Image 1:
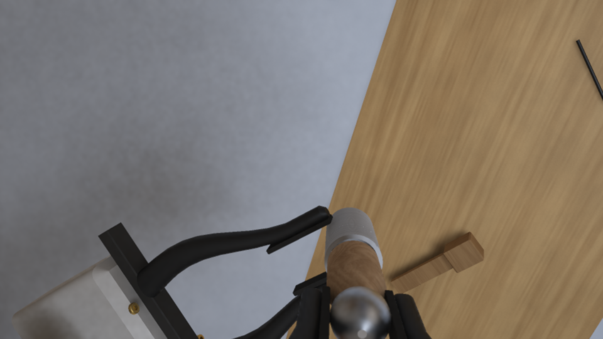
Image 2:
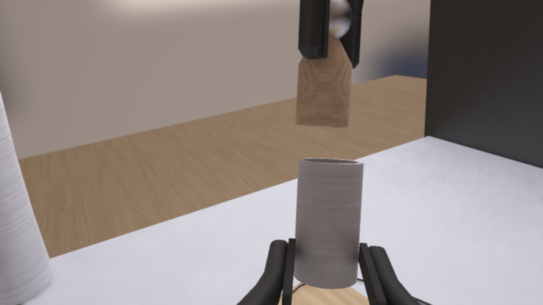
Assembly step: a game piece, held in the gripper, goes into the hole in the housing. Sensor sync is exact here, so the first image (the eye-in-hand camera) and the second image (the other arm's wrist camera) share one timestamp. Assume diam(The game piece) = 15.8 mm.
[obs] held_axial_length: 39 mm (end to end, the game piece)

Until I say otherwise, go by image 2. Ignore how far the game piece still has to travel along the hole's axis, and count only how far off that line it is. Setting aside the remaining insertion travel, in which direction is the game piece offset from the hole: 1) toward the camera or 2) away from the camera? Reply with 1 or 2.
2

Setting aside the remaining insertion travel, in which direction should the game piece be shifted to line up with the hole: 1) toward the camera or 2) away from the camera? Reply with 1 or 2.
1

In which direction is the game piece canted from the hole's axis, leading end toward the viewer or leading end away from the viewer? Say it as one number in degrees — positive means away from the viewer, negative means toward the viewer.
0

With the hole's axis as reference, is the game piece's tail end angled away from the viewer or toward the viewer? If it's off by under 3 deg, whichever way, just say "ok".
ok

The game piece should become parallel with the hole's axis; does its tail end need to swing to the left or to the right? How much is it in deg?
0 deg

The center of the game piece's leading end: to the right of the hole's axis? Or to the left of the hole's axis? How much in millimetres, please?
3 mm left

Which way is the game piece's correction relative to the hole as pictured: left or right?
Right

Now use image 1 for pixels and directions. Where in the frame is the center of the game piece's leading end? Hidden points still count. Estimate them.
(353, 264)

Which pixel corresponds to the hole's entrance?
(353, 262)

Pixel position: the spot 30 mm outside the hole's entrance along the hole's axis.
(358, 305)

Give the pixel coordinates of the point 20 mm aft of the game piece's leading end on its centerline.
(356, 294)

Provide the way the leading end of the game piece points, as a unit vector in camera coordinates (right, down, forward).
[0.07, -0.17, 0.98]

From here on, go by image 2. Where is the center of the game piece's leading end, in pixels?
(321, 126)

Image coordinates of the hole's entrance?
(330, 160)

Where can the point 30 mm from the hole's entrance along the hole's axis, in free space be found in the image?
(335, 58)

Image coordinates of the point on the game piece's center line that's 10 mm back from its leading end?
(323, 92)

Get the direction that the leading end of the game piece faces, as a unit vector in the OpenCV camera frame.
[-0.05, 1.00, 0.07]

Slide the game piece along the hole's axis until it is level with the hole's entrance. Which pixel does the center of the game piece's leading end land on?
(320, 160)

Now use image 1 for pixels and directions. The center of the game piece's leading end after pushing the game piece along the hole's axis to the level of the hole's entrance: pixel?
(351, 252)

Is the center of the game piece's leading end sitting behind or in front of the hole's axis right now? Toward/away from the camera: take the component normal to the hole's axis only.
In front

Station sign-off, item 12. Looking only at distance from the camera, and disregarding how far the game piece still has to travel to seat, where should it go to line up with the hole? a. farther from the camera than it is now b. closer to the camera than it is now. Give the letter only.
a
